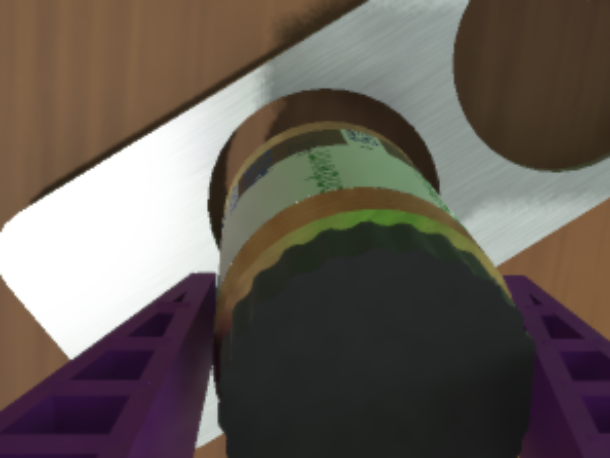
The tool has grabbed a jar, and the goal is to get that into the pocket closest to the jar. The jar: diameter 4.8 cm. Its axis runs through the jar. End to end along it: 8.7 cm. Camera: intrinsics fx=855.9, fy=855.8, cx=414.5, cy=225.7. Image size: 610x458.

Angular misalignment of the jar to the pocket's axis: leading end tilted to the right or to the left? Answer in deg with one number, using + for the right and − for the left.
0
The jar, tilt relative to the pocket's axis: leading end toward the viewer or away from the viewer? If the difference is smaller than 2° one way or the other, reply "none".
none
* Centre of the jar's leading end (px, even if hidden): (328, 221)
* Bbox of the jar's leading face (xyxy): [232, 129, 419, 307]
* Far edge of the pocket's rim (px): (359, 306)
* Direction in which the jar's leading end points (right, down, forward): [-0.19, -0.30, 0.94]
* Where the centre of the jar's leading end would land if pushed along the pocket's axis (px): (323, 205)
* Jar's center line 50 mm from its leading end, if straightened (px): (353, 301)
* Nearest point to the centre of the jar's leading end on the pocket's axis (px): (331, 219)
